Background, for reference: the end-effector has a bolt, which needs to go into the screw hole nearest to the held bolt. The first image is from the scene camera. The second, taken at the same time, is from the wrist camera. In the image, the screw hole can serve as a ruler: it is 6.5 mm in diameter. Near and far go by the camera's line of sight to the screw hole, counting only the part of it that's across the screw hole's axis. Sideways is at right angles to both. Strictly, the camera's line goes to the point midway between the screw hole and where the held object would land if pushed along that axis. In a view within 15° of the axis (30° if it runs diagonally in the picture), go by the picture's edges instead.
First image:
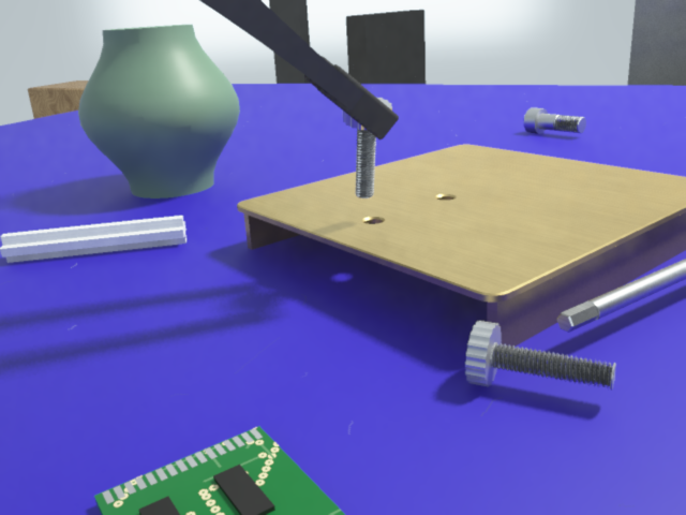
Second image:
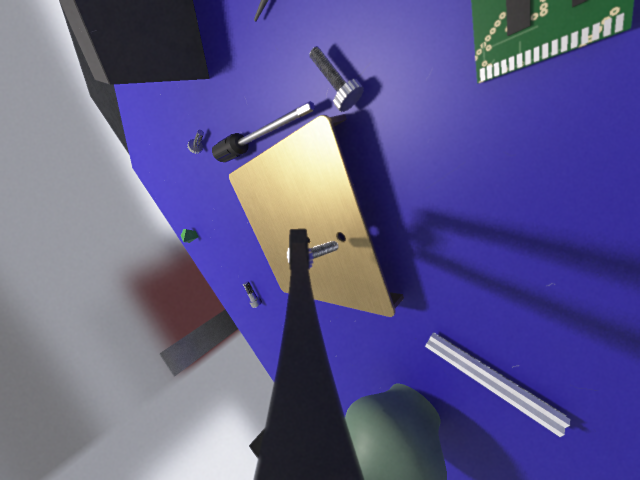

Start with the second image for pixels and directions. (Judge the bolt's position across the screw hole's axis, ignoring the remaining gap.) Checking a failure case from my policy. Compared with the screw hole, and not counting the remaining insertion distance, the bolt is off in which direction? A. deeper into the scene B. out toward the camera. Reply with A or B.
B
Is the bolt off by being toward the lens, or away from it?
Toward the lens, 1.8 mm.
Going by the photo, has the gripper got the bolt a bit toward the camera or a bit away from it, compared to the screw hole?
A bit toward the camera, 1.8 mm.
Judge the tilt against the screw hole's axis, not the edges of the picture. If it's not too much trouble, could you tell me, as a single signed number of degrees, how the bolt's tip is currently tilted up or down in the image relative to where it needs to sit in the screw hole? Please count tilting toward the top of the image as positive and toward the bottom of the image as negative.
-11°
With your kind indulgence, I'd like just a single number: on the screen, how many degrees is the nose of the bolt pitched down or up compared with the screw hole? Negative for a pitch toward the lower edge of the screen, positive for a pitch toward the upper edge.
-11°
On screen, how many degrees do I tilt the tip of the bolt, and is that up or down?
11°, up
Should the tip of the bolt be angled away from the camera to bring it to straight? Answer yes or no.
no
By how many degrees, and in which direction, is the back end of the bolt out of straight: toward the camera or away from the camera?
12°, toward the camera
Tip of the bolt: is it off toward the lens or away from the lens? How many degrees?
Away from the lens, 12°
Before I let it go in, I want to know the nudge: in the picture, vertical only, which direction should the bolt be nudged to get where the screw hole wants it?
Up
